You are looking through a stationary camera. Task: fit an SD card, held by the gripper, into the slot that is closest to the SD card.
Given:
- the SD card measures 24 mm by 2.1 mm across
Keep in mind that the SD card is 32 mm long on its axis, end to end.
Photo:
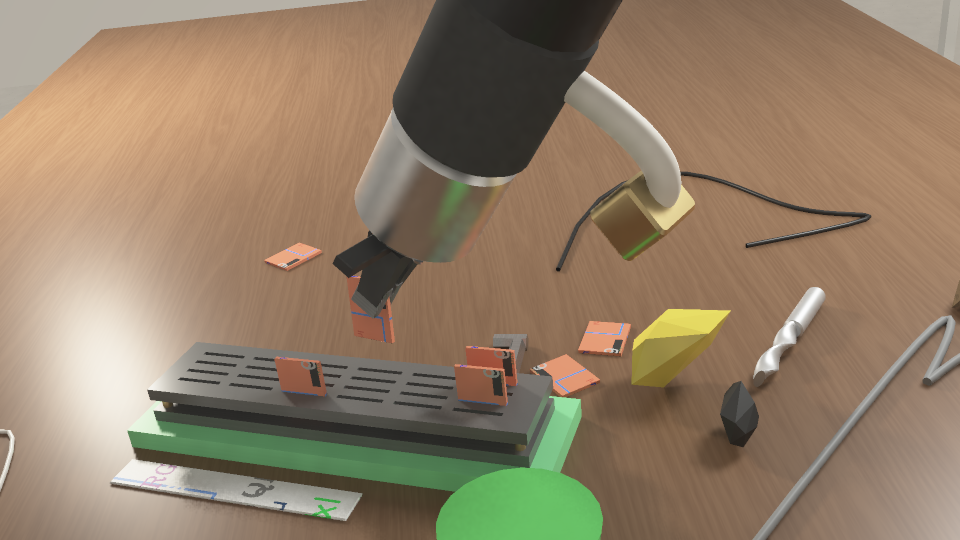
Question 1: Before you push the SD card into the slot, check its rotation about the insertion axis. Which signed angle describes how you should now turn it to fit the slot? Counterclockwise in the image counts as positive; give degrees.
+14.1°
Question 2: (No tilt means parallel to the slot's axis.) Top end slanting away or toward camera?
away
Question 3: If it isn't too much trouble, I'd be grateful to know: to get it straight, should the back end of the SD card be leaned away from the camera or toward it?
Toward
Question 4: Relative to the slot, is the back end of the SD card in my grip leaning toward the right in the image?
Yes
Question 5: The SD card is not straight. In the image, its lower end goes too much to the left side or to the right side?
left
